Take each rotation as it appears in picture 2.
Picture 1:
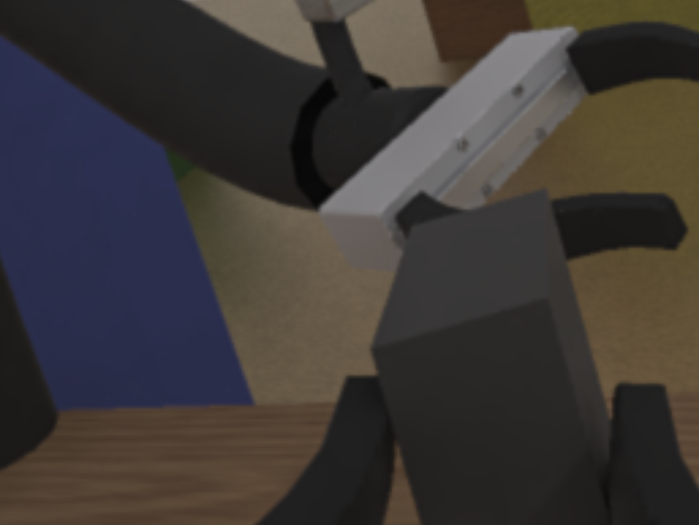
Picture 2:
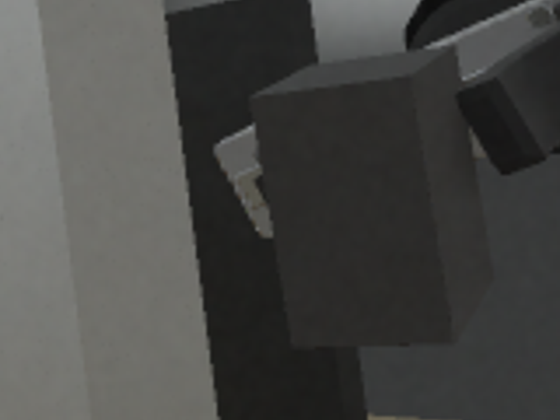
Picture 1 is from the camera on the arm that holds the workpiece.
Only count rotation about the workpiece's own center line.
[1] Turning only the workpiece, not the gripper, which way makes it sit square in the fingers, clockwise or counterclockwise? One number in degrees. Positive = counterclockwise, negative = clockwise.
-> +18.6
